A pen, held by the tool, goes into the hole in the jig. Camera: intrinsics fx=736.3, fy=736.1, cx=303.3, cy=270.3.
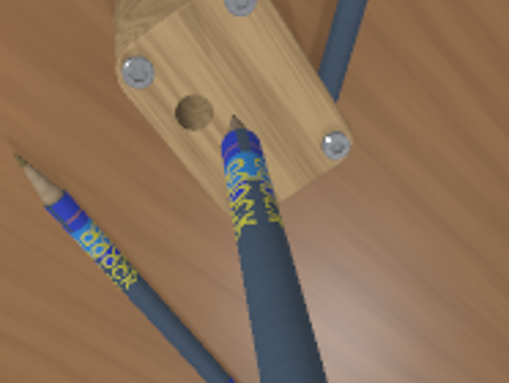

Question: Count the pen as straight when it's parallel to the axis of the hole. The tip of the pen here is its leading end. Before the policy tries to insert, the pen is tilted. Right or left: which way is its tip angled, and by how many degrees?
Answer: Right, 3 degrees
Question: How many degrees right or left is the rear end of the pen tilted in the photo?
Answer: 3° left.
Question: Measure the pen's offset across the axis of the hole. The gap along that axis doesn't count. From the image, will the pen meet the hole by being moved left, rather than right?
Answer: Yes
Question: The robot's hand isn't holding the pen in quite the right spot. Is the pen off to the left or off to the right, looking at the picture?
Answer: It's off to the right.
